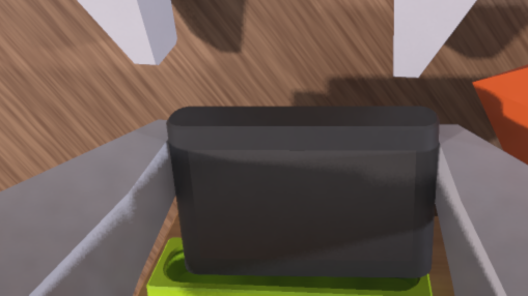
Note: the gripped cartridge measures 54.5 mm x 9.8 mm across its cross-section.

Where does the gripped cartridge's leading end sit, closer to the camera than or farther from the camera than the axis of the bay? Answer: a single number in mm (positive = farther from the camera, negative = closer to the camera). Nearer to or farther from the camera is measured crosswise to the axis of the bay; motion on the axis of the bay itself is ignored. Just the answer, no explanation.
+0.2
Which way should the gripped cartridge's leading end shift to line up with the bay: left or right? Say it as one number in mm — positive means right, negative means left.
-3.7
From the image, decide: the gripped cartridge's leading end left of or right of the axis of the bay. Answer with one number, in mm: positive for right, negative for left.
+3.7
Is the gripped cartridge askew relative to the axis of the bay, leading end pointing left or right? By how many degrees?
1 degree right
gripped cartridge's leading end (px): (307, 261)
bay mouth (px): (291, 265)
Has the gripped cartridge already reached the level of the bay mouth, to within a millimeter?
yes
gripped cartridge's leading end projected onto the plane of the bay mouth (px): (307, 263)
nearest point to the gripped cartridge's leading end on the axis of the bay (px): (291, 263)
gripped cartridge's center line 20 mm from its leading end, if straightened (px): (306, 185)
